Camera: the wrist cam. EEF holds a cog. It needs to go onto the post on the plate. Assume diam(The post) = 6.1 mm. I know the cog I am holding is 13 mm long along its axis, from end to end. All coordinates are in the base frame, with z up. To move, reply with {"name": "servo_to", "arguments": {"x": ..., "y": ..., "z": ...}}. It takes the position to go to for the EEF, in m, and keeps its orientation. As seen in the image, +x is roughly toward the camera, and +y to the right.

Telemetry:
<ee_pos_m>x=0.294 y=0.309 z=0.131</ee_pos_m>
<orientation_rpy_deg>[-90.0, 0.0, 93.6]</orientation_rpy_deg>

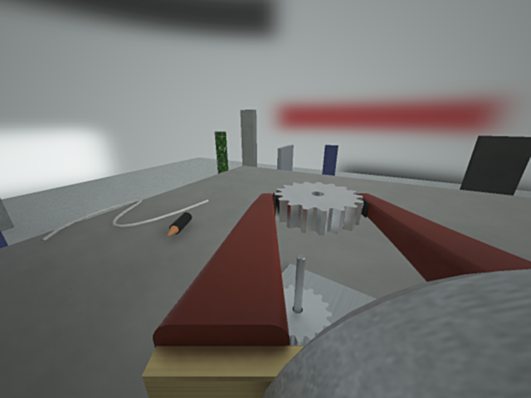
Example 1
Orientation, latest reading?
[-90.0, 0.0, 93.6]
